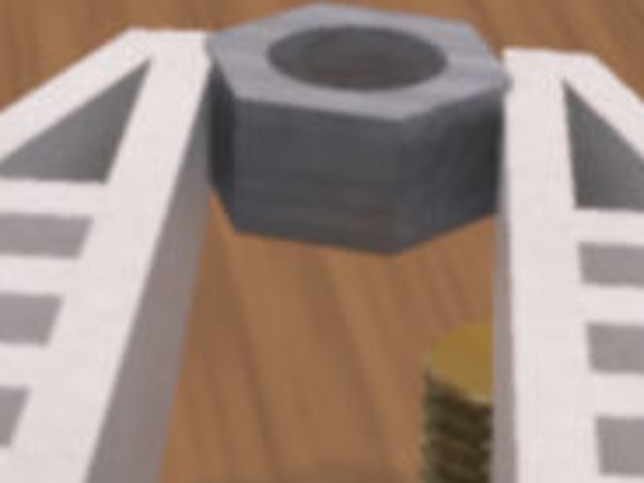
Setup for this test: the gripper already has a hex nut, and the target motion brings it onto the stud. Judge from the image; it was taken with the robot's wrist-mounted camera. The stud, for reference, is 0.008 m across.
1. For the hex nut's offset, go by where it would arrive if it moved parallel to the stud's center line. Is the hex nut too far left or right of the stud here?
left
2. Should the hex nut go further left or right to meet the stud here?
right
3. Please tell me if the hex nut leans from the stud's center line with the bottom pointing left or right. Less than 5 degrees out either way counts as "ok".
ok
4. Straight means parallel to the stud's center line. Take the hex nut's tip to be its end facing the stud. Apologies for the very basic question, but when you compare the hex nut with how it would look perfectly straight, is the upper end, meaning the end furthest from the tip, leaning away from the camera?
Yes
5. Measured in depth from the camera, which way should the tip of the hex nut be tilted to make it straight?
Away from the camera
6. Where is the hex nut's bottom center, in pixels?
(351, 192)
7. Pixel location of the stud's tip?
(504, 358)
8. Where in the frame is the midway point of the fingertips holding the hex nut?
(359, 109)
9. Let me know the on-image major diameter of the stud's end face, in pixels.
158 px
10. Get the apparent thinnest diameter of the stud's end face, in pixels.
82 px
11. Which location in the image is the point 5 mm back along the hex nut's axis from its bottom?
(355, 93)
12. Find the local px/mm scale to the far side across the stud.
10.8
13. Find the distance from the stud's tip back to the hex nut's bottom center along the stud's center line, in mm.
8.7 mm
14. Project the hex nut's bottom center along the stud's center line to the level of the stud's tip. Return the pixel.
(344, 353)
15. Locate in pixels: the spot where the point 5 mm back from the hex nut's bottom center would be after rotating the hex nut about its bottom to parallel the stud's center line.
(355, 95)
